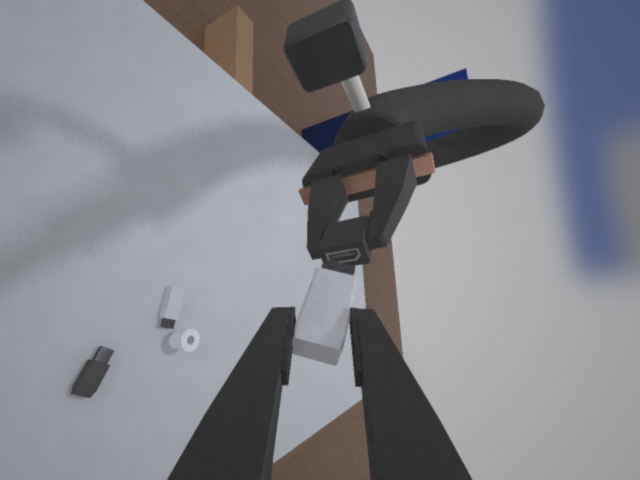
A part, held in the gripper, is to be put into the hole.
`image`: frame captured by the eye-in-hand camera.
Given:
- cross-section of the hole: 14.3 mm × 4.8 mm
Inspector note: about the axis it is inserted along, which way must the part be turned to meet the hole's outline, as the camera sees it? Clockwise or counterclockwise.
counterclockwise
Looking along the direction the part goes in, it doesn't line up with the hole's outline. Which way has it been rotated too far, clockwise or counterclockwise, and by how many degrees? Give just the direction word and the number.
clockwise 27
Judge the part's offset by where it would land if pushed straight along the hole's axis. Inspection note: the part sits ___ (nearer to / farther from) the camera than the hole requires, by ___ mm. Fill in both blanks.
Nearer to, 2 mm
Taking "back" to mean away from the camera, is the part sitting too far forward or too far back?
too far forward
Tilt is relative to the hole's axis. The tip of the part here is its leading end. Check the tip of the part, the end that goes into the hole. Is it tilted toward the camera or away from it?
Toward the camera
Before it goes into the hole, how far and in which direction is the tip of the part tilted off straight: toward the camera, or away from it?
2° toward the camera
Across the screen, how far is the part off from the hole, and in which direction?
1 mm to the left
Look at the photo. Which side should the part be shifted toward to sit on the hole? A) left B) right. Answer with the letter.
B
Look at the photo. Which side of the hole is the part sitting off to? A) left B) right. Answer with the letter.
A
